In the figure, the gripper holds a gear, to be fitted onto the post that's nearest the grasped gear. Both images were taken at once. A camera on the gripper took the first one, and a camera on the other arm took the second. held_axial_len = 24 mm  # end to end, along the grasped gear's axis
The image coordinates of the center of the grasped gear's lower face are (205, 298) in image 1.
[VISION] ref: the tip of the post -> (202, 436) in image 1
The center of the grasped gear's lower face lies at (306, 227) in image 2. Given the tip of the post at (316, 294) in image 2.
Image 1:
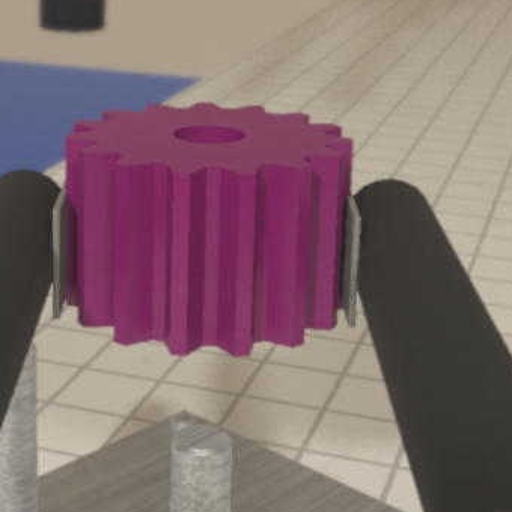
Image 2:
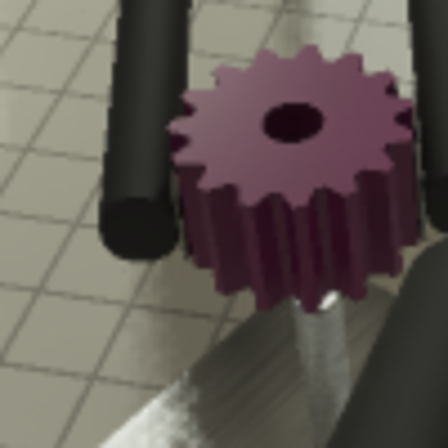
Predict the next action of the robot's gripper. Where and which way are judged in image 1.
Shift the gear 3 mm to the near side. Then push it straight on.
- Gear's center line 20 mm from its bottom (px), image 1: (208, 160)
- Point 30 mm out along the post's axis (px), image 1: (207, 234)
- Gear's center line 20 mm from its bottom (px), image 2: (294, 139)
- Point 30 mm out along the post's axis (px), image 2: (300, 170)
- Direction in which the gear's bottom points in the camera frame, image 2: [-0.03, 0.74, 0.67]
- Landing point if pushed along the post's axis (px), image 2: (316, 306)
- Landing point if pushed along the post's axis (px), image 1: (202, 427)

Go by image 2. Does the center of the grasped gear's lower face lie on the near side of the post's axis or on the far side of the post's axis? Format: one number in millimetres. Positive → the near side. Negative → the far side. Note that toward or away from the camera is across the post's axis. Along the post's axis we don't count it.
3

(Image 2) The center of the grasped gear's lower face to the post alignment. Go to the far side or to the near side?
Far side
